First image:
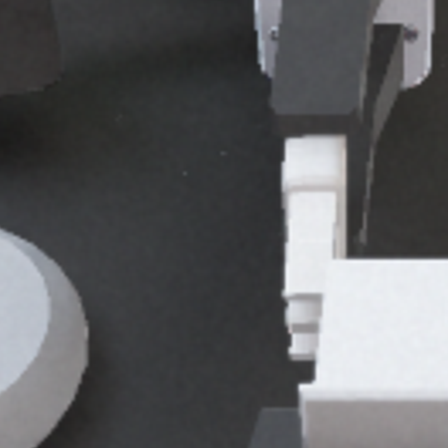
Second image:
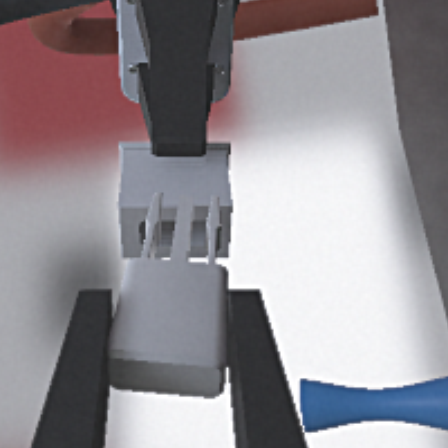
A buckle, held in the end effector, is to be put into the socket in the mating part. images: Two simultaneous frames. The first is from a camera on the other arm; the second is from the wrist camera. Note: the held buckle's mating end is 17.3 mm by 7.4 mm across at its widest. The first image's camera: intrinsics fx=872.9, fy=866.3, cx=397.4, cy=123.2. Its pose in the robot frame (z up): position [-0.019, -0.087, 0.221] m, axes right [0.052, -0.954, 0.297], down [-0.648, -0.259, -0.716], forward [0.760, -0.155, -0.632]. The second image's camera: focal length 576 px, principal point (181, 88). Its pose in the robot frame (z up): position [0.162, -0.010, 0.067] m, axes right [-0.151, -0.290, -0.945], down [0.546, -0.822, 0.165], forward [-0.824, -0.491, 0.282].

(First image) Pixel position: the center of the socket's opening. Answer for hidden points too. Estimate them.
(397, 334)
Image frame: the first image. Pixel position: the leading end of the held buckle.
(311, 327)
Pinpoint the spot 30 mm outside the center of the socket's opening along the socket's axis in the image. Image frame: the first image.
(397, 213)
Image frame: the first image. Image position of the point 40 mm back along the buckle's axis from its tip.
(317, 162)
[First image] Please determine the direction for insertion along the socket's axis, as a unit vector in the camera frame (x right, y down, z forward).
[0.00, 0.51, -0.86]
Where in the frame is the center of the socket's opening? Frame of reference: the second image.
(175, 233)
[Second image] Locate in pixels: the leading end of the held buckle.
(186, 206)
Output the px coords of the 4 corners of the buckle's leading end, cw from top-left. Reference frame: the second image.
(154, 192), (219, 196), (217, 220), (155, 216)
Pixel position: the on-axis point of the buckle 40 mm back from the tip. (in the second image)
(168, 346)
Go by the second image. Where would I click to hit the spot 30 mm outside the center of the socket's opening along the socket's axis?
(176, 333)
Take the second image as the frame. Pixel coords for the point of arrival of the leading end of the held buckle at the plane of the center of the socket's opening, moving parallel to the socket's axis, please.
(186, 194)
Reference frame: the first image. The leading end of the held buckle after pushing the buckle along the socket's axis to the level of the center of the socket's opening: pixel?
(309, 347)
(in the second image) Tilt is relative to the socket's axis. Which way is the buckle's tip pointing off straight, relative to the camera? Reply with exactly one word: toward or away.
away
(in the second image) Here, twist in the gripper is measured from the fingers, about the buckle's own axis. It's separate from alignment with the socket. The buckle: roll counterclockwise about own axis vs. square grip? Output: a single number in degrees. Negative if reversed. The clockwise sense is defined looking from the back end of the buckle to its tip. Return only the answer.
-0.2
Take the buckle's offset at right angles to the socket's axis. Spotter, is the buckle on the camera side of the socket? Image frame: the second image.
Yes
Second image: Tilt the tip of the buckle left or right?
Left
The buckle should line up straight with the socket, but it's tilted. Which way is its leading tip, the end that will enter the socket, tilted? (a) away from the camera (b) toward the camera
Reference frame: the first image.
a
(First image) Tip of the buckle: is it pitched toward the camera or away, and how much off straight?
Away, 5.9°
